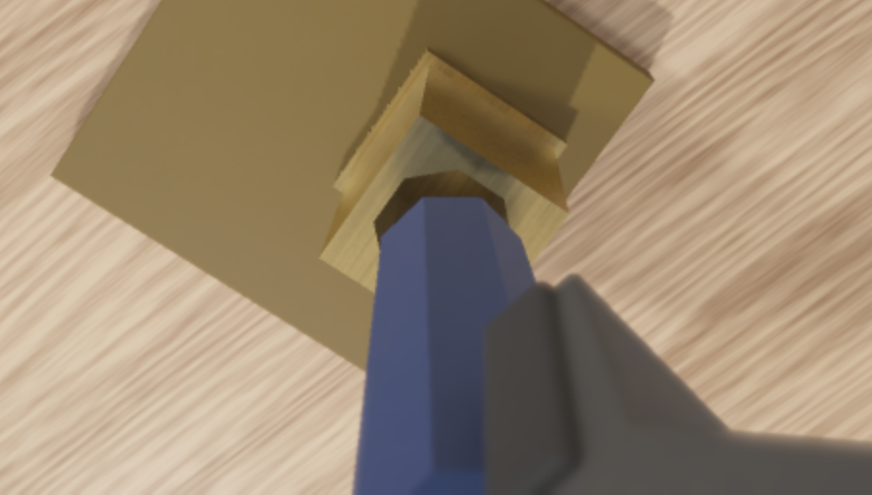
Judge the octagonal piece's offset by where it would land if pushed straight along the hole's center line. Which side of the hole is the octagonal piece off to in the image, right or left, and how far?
Right, 1 mm

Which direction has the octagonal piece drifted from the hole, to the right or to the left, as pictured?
It has drifted to the right.

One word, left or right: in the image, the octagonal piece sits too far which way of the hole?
right

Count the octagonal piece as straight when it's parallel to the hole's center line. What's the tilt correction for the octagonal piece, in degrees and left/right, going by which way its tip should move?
3.0° right

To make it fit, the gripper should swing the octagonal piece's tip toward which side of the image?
Right

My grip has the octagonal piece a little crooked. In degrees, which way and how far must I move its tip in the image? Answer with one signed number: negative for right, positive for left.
-3.0°

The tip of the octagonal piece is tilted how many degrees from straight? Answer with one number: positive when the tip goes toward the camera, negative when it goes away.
-6.3°
